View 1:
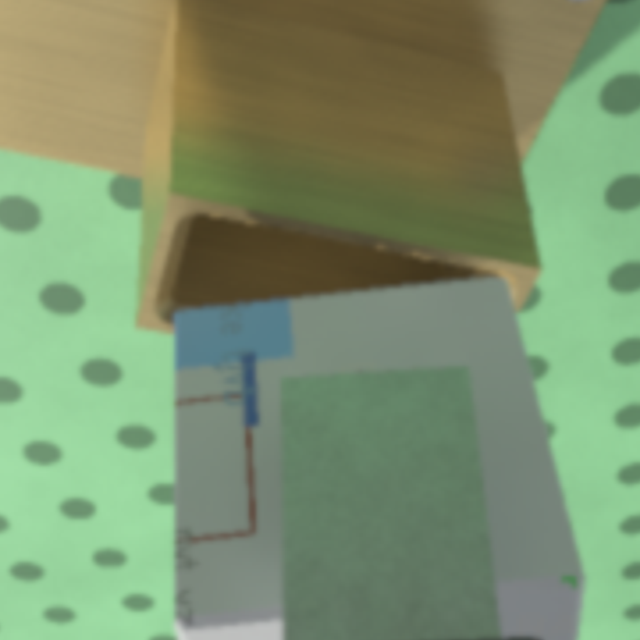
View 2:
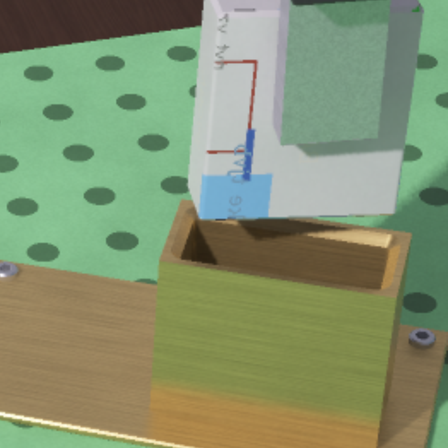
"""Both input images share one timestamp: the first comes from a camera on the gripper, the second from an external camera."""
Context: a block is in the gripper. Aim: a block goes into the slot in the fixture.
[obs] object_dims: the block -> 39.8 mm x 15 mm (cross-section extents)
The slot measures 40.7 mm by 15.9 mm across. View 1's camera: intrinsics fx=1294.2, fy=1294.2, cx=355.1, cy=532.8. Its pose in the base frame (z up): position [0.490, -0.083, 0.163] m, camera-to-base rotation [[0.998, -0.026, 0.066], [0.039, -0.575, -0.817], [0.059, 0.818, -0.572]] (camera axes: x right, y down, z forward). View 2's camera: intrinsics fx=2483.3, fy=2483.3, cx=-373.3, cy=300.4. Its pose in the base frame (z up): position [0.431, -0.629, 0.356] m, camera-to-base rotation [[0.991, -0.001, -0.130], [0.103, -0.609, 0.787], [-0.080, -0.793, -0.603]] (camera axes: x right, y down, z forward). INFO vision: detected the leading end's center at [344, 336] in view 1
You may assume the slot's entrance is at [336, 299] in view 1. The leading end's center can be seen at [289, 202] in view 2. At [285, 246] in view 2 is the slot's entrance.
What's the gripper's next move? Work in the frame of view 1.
Tilt the block's tail end 2 degrees left and 5 degrees away from the camera, pivoting on its leading end. Twist it 21 degrees clockwise, as seen from its tail end. Shift the block 0.0007 m left and 0.0028 m away from the camera. Then push it straight in.
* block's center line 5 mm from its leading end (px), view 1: [347, 364]
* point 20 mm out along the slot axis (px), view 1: [344, 418]
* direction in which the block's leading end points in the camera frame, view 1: [-0.09, -0.76, 0.65]
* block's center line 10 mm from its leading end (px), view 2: [294, 159]
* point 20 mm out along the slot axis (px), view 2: [293, 167]
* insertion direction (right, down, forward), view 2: [0.08, 0.79, 0.60]
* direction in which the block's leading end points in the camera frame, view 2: [0.04, 0.85, 0.53]
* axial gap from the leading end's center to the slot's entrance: 0.0093 m
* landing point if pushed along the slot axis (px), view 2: [286, 238]
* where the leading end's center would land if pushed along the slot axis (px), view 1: [340, 282]
